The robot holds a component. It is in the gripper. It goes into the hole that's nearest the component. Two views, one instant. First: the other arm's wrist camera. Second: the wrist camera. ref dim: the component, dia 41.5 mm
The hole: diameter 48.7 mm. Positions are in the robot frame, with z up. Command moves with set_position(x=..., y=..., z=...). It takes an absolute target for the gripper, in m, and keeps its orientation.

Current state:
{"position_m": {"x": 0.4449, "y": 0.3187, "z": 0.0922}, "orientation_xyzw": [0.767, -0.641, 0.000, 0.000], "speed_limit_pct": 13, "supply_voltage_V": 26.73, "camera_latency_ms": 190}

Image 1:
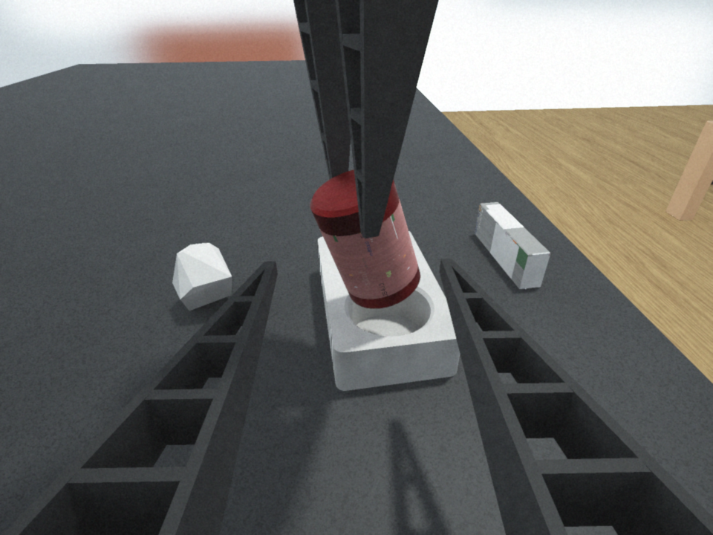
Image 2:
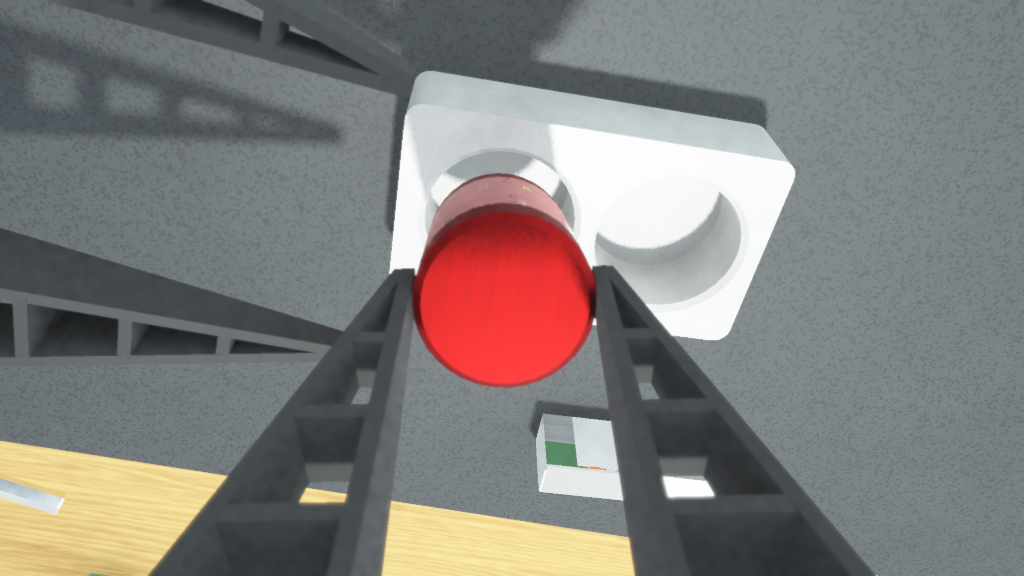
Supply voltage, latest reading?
26.73 V
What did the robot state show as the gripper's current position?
{"x": 0.4449, "y": 0.3187, "z": 0.0922}
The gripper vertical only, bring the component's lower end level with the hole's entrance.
set_position(x=0.4449, y=0.3187, z=0.0760)
